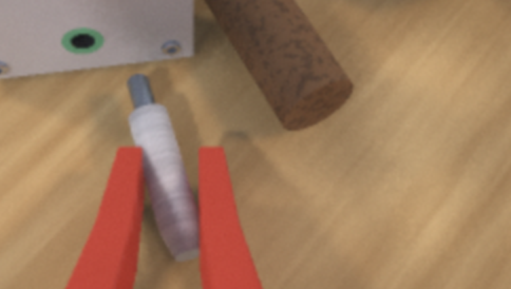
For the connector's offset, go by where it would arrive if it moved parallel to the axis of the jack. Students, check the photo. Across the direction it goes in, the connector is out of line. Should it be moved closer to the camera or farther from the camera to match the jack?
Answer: Closer
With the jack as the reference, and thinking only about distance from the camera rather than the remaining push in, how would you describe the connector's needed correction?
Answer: Closer to the camera
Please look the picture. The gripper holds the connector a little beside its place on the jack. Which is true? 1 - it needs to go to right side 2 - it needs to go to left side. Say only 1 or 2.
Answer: 2
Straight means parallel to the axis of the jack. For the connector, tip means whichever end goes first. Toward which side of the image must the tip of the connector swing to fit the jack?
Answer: Right
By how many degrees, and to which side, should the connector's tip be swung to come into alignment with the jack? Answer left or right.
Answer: 8 degrees, right
